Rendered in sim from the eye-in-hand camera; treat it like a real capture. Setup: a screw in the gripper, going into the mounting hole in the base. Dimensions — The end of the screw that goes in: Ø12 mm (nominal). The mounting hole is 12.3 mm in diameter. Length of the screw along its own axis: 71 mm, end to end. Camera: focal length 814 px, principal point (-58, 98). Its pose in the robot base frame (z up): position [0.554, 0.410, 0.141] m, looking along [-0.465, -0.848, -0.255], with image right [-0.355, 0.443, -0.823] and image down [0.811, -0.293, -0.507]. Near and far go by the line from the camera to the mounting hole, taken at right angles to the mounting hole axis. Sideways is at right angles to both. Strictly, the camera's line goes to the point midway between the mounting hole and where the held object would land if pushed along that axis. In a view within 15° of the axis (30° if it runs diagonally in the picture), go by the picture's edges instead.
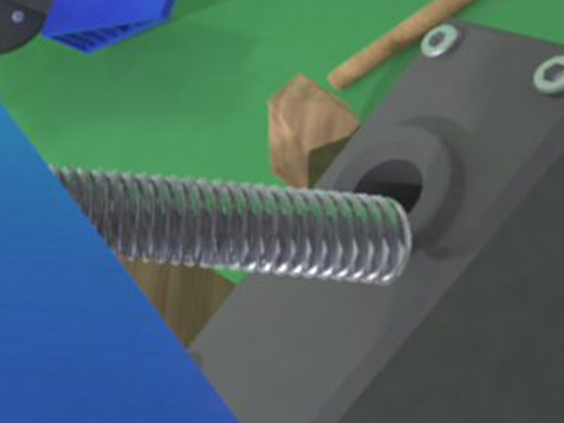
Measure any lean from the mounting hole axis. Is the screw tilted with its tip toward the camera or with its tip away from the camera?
It's tilted 6° with its tip toward the camera.
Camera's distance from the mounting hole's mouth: 14.0 cm
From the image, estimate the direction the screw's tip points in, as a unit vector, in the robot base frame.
[-0.29, 0.37, -0.88]
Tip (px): (386, 240)
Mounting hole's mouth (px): (375, 187)
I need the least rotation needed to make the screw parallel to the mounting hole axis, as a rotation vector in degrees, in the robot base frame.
[-22, -17, 0]
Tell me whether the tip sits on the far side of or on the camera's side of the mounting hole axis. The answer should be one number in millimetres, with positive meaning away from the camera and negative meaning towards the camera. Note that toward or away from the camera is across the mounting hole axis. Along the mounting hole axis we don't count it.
-13
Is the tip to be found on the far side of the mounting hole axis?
No
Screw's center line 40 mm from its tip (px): (95, 212)
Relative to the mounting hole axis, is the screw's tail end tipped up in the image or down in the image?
Down
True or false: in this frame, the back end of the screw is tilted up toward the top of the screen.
False
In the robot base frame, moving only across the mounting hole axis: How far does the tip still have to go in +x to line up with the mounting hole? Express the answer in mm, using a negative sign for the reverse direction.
-13
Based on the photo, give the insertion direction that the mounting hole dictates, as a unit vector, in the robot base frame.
[0.00, 0.00, -1.00]
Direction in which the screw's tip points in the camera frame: [0.99, 0.10, 0.05]
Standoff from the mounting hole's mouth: 5 mm
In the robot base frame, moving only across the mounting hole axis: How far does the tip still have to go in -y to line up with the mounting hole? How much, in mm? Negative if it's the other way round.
7
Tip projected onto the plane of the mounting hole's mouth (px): (411, 257)
